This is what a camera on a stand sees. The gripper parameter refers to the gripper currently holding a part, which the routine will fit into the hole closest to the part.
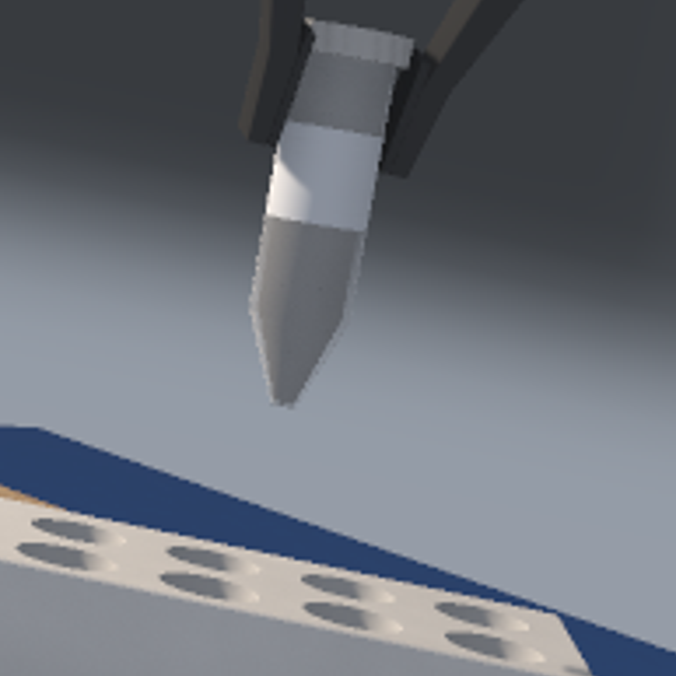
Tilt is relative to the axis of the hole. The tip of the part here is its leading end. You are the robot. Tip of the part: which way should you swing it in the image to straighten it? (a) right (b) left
b
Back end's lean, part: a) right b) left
b
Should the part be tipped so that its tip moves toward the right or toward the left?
Its tip should move toward the left.
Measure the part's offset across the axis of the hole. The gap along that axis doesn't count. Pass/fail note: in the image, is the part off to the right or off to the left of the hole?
Off to the right
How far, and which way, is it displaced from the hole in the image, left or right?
7.8 mm right
